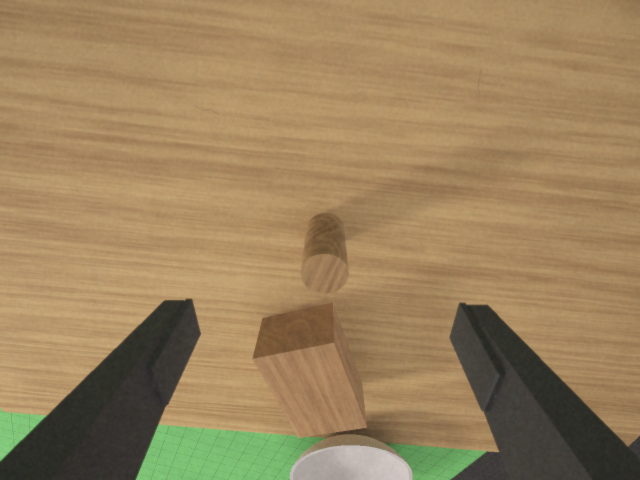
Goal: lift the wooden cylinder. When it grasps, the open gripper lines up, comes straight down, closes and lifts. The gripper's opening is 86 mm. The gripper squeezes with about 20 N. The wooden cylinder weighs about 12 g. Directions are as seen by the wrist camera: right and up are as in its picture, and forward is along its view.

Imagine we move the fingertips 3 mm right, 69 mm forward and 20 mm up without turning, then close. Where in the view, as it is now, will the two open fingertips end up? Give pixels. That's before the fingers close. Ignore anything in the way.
(250, 249) and (405, 251)

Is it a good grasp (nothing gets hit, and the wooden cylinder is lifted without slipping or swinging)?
Yes

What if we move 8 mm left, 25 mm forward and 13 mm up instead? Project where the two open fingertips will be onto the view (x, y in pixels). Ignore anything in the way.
(200, 270) and (408, 273)

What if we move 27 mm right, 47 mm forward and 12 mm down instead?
(289, 316) and (467, 319)

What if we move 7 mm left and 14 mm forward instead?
(193, 307) and (420, 311)

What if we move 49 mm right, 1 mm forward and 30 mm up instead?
(341, 228) and (597, 231)
